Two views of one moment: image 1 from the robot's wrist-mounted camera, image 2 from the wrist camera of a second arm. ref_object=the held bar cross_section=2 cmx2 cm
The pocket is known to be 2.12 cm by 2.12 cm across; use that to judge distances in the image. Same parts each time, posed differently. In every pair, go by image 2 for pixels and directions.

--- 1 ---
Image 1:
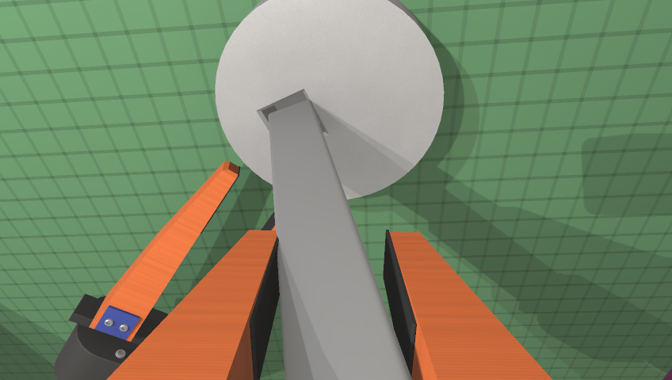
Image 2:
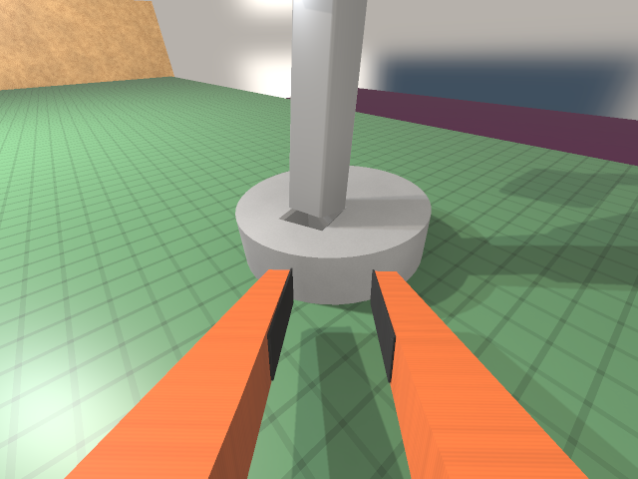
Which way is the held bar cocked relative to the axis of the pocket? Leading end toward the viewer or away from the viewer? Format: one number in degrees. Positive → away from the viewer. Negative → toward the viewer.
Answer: -9.9

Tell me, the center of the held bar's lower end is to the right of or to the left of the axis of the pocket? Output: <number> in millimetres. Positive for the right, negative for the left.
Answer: 1.9
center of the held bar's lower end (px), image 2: x=317, y=207
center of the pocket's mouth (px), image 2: x=313, y=212
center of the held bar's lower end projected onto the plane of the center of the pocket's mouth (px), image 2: x=317, y=212
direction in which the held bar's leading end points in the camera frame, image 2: [-0.08, 0.90, 0.43]

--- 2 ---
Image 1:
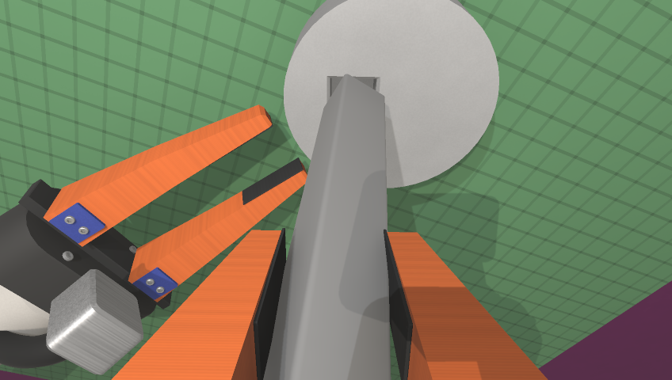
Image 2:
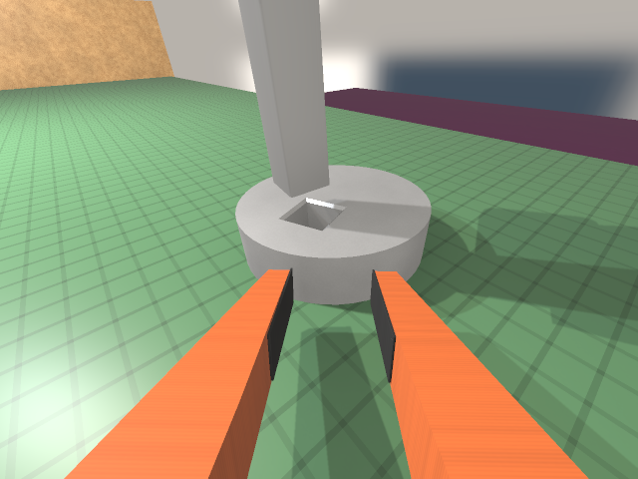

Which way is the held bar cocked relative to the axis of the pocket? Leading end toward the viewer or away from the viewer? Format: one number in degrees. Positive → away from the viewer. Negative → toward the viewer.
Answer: 2.8

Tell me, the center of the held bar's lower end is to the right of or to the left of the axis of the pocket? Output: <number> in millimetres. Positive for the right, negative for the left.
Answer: -4.7
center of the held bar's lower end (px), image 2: x=301, y=182
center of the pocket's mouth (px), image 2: x=313, y=212
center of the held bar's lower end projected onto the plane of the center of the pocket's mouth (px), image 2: x=303, y=210
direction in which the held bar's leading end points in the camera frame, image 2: [0.05, 0.78, 0.63]
